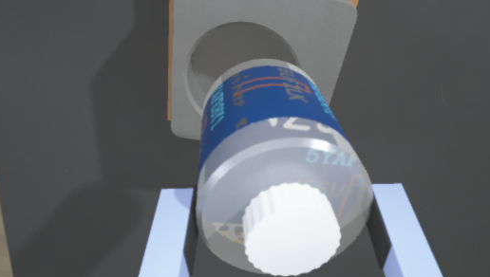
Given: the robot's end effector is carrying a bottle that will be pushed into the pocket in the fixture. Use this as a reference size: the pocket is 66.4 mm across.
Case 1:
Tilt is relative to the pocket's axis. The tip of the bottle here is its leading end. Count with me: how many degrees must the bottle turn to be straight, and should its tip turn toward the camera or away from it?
3 degrees, toward the camera.

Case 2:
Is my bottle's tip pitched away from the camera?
Yes.

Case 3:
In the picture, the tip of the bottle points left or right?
left

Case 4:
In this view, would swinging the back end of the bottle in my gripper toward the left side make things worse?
No

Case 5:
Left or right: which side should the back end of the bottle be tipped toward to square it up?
Left

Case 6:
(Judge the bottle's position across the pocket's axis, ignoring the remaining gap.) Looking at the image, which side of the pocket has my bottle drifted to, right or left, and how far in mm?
Right, 11 mm

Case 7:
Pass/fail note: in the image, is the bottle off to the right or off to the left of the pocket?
Off to the right
